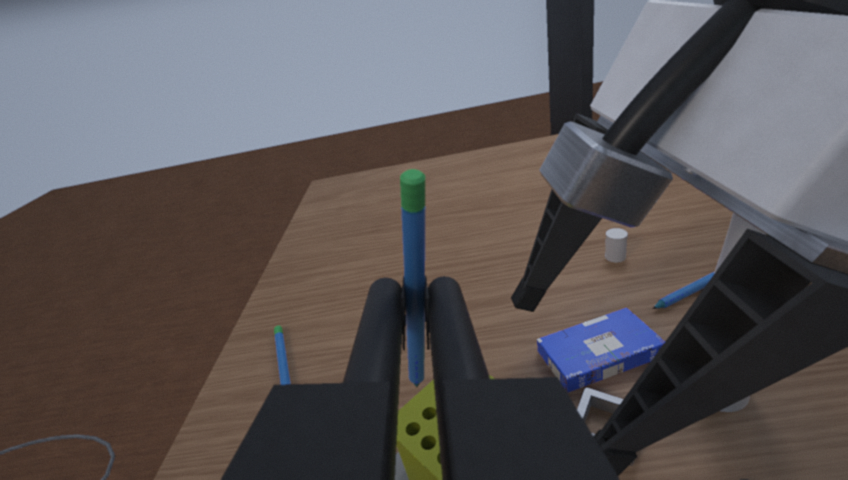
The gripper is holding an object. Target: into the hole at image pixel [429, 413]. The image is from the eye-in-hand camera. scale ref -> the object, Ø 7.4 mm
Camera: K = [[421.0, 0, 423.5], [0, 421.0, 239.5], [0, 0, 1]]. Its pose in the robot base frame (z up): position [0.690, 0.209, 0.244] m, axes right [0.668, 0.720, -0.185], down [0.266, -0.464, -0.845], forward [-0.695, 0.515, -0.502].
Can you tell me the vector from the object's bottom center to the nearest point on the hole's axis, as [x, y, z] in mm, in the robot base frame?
[-5.8, 6.0, 0.0]
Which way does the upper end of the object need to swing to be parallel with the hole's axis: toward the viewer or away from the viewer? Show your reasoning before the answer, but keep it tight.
Bottom at [416, 386]
50 mm back along its center line: [415, 322]
If it were straight, that would be at [393, 306]
The difference has a component of 18.1 px toward the viewer
At about 1.58 px/mm, that's 18.1 / 1.58 = 11.5 mm
Its upper end leans asin(11.5 / 50) = 13° that way, so its bottom points away from the viewer
Answer: Away
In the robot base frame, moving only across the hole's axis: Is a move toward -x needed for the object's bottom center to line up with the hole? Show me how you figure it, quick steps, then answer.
Move to the right ≈ 2.4 mm, along [0.49, 0.87, 0.00]
Move away from the viewer ≈ 8.0 mm, along [-0.87, 0.49, 0.00]
x: 2.4 × 0.49 + 8.0 × -0.87 = -5.8 mm
Answer: Yes
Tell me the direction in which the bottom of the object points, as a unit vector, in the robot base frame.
[-0.27, 0.00, -0.96]
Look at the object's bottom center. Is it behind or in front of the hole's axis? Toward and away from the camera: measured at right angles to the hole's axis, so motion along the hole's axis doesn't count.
In front
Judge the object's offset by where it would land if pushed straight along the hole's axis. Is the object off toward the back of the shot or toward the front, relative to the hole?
Toward the front
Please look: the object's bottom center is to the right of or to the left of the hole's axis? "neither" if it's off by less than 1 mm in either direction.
Left
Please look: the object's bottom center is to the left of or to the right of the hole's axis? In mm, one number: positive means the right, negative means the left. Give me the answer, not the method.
-2.4
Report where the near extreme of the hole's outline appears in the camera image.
[431, 419]
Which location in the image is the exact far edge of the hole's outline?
[427, 407]
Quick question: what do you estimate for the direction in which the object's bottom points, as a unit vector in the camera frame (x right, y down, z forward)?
[0.00, 0.75, 0.67]
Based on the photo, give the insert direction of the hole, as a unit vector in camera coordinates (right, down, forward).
[0.19, 0.84, 0.50]
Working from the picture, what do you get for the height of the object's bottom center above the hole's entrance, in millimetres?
31.1 mm
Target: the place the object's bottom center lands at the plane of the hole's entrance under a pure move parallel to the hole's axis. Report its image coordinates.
[428, 427]
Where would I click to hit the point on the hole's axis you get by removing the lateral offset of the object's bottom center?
[417, 372]
